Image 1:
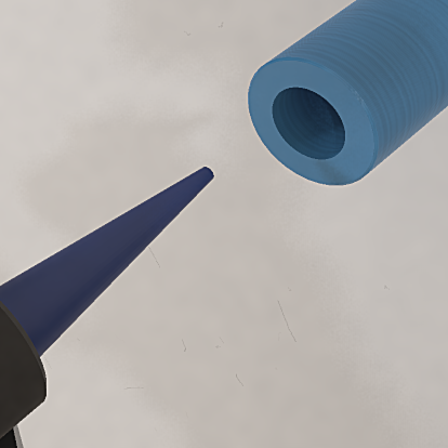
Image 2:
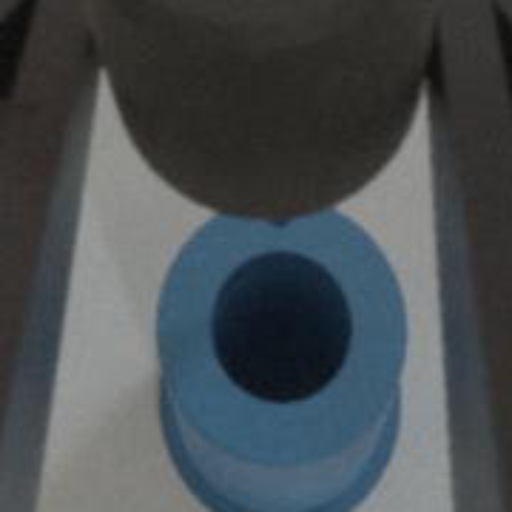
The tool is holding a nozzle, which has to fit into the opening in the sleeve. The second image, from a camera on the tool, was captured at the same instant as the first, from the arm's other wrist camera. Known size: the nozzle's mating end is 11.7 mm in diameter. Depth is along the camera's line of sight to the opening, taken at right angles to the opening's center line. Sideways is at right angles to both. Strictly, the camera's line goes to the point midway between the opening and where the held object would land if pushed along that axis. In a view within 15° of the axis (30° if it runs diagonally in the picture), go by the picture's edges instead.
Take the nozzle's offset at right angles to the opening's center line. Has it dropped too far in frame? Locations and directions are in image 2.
No
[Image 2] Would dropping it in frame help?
Yes
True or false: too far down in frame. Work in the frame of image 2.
False
